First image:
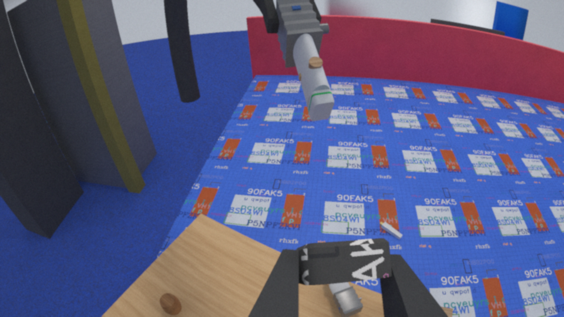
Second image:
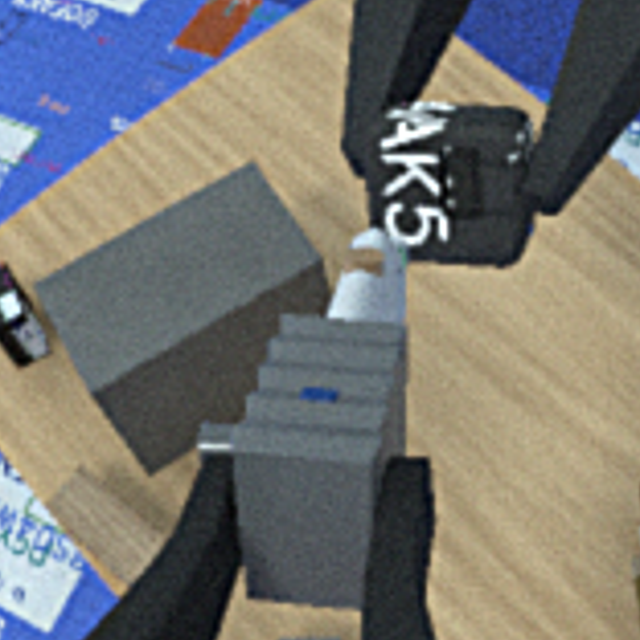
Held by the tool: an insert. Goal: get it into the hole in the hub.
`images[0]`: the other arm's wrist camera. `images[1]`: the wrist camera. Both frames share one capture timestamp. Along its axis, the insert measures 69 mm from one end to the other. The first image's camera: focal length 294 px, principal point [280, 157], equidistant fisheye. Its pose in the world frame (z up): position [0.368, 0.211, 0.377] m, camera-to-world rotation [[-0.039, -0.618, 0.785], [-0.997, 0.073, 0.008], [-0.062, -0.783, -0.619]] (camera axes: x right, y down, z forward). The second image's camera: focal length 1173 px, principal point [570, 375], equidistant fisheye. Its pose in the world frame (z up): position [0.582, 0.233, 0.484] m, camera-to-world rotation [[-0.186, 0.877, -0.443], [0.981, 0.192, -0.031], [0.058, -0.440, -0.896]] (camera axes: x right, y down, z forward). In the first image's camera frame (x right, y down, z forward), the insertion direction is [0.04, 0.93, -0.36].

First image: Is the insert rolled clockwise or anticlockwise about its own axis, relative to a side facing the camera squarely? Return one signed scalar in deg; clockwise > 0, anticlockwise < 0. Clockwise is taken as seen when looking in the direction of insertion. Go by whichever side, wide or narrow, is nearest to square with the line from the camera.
-16
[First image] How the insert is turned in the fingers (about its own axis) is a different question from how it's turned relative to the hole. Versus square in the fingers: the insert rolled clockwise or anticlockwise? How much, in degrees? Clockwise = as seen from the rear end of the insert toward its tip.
6 deg clockwise
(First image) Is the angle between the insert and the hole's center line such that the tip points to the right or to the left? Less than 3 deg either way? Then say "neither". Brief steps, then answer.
Tip at [322, 112]
50 mm back along its center line: [298, 34]
If it were straight, that would be at [312, 34]
The difference has a component of 13.9 px to the left
At about 1.83 px/mm, that's 13.9 / 1.83 = 7.6 mm
Its rear end leans asin(7.6 / 50) = 9° that way, so its tip points to the right
Answer: Right
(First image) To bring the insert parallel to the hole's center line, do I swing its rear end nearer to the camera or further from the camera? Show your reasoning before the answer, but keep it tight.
Tip at [322, 112]
50 mm back along its center line: [298, 34]
If it were straight, that would be at [312, 34]
The difference has a component of 2.9 px nearer to the camera
At about 1.26 px/mm, that's 2.9 / 1.26 = 2.3 mm
Its rear end leans asin(2.3 / 50) = 3° that way, so its tip points further from the camera
Answer: Further
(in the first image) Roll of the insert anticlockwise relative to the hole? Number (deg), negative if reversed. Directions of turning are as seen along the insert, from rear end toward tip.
-6
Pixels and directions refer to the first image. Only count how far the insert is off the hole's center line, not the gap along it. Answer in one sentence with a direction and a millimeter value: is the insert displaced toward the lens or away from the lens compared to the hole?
It is displaced 6.6 mm toward the lens.
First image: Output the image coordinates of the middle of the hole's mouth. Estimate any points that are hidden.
[330, 243]
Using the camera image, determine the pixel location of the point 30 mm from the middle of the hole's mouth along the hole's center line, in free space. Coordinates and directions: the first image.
[325, 175]
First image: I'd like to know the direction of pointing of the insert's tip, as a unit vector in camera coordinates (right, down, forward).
[0.19, 0.92, -0.34]
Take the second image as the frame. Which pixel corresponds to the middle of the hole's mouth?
[461, 184]
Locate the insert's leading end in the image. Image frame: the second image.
[380, 277]
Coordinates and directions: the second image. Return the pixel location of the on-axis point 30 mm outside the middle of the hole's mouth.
[424, 242]
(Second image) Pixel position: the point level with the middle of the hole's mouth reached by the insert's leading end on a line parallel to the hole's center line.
[460, 155]
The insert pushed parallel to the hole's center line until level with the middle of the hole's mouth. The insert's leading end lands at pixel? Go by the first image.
[334, 242]
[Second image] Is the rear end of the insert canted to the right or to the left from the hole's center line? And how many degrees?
9 deg right
